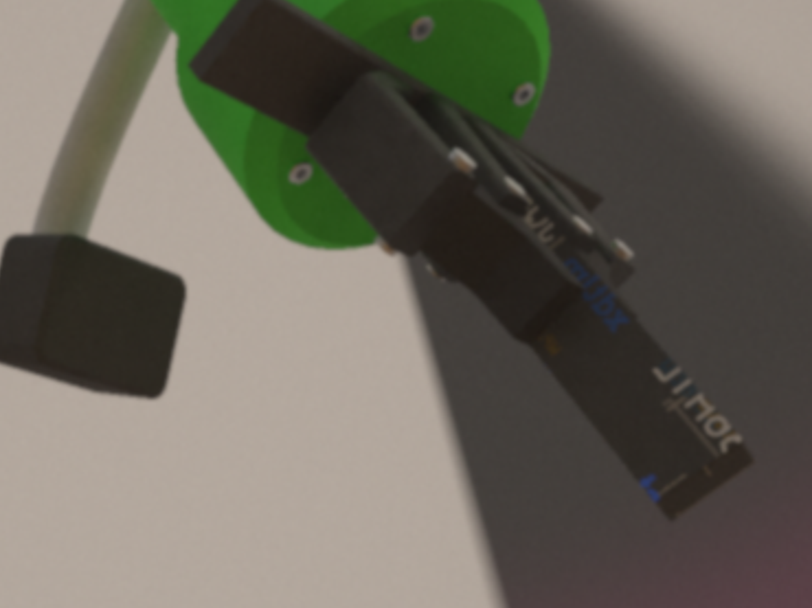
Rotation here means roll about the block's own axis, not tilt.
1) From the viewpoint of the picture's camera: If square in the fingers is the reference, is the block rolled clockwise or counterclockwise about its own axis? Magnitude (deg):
16° clockwise

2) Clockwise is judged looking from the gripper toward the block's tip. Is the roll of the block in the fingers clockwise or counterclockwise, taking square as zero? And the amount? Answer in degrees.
16° counterclockwise
